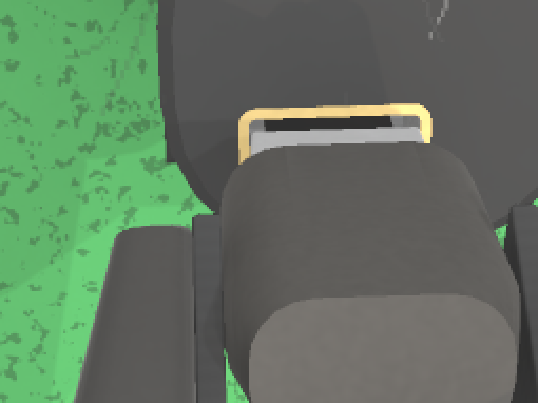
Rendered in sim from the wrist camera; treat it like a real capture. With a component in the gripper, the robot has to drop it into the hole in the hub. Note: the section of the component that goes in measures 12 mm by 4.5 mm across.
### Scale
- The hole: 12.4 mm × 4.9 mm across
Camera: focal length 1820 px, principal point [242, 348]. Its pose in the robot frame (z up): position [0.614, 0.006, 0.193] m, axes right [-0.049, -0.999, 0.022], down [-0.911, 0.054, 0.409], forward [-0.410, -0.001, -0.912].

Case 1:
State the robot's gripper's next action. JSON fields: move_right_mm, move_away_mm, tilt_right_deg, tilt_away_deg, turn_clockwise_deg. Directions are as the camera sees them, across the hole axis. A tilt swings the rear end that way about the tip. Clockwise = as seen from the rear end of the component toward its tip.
{"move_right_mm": 0.1, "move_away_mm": 0.1, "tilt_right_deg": 0, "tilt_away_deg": 0, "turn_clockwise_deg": 0}
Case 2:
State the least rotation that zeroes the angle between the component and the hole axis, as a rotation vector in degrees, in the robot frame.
[0, 0, 0]
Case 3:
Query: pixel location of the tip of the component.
[335, 158]
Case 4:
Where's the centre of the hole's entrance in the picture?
[334, 149]
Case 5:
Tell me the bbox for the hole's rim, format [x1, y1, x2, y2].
[248, 114, 420, 183]
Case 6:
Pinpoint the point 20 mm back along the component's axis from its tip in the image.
[358, 261]
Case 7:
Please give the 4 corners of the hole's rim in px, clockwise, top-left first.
[248, 119], [420, 114], [419, 178], [250, 183]
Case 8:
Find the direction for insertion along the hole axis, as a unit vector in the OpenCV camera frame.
[-0.02, -0.41, 0.91]
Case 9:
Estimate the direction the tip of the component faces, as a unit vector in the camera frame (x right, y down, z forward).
[-0.02, -0.41, 0.91]
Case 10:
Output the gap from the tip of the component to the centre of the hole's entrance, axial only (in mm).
2.3
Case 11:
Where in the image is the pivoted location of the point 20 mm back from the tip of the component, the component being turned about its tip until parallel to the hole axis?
[358, 261]
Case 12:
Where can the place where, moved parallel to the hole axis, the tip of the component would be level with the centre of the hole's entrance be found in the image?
[333, 148]
